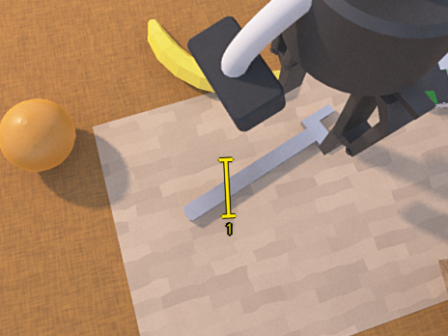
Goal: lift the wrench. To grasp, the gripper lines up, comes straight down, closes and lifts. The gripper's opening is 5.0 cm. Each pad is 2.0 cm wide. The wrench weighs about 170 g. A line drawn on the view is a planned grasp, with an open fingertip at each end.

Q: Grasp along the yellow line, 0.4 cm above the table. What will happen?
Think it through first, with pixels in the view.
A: Open fingertips: [225, 159] and [228, 216]
Way in: clear.
The fingers overlap it by 0.4 cm from their tips.
Width at the pads: 2.6 cm
Once gripped, the pads press on it head-on.
Weight: about 170 g
Center of mass: [272, 160], 4.9 cm horizontally from the middle of where it's gripped
The pads can hold that.
Answer: It's held firmly, and lifts cleanly.
